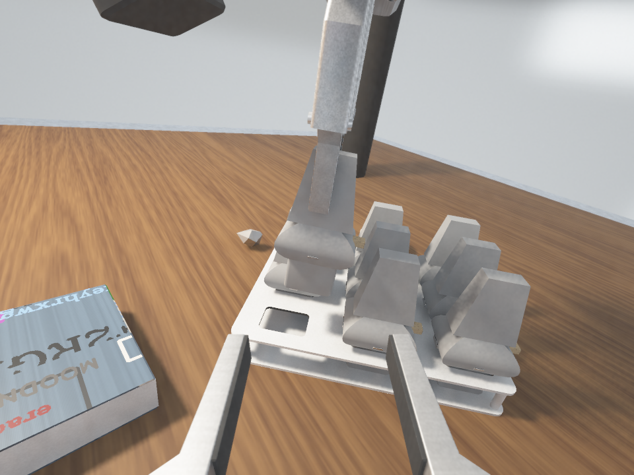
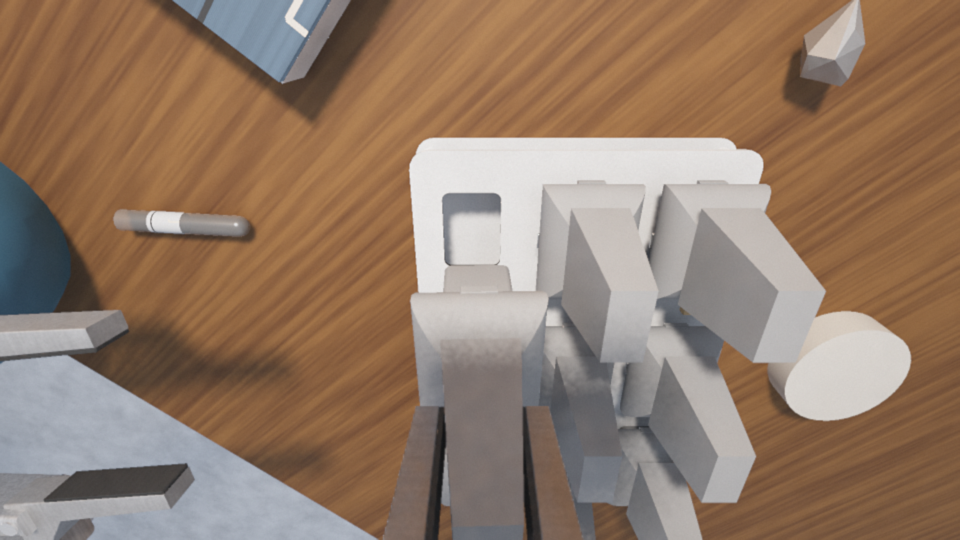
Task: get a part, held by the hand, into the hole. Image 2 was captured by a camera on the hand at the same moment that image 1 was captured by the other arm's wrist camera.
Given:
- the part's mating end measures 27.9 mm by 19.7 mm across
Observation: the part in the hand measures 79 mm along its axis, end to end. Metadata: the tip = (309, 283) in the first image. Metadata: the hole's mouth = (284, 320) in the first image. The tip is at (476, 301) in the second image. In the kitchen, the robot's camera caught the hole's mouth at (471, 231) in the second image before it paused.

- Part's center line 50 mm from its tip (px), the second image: (482, 425)

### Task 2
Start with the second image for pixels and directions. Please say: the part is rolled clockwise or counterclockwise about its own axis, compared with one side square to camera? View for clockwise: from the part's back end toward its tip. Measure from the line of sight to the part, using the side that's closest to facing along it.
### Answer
Clockwise
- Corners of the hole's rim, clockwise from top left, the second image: (441, 192), (501, 192), (499, 266), (444, 266)
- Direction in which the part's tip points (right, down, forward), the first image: [-0.18, 0.89, 0.42]

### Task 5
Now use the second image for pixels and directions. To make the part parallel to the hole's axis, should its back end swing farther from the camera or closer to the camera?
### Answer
Closer
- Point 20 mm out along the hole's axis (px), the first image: (288, 295)

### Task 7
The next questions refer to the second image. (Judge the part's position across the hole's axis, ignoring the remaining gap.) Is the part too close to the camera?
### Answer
No.
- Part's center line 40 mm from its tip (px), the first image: (321, 222)
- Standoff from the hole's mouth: 30.4 mm

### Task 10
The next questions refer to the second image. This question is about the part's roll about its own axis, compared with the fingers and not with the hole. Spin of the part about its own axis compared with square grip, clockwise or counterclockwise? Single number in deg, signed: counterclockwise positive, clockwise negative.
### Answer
0
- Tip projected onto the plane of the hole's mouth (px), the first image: (302, 322)
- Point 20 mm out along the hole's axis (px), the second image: (470, 255)
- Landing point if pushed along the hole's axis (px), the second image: (477, 258)

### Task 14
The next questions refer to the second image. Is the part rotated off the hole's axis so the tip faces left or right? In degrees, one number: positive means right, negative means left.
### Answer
-2

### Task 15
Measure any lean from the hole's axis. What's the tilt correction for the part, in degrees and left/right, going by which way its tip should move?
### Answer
2° right

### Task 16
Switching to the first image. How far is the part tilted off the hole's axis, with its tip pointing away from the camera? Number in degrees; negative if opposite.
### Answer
-1

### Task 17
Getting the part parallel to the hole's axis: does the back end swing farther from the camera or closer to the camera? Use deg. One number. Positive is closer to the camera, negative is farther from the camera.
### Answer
1

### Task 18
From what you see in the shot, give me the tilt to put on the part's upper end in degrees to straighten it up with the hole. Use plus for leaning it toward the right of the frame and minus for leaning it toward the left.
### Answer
-2°
